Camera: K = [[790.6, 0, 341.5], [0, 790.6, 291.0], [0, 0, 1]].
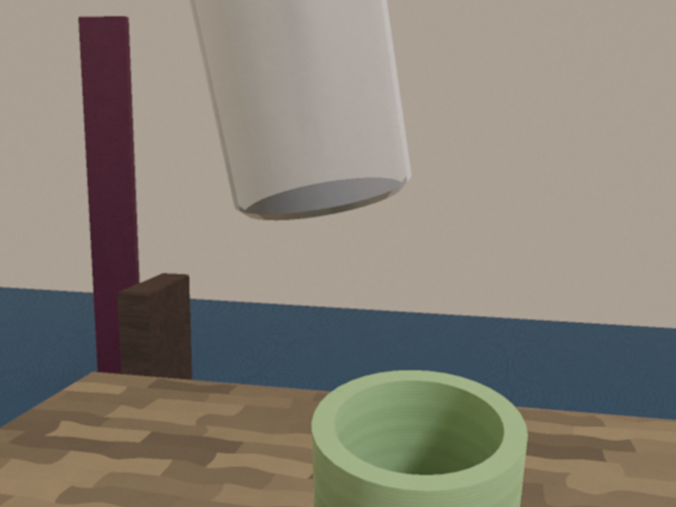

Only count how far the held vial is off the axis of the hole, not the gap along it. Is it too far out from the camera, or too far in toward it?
Too far in toward the camera, 1.2 mm.
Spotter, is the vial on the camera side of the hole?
Yes
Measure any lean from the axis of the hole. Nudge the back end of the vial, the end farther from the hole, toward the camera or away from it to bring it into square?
Toward the camera
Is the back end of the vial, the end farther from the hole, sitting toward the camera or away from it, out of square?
Away from it
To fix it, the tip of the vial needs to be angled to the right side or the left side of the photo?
It needs to be angled to the left side.
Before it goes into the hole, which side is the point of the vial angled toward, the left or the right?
It's angled toward the right.
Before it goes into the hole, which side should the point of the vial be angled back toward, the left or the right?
It should be angled back toward the left.
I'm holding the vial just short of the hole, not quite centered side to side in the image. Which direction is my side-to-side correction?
Rightward.
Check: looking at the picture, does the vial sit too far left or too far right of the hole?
Too far left
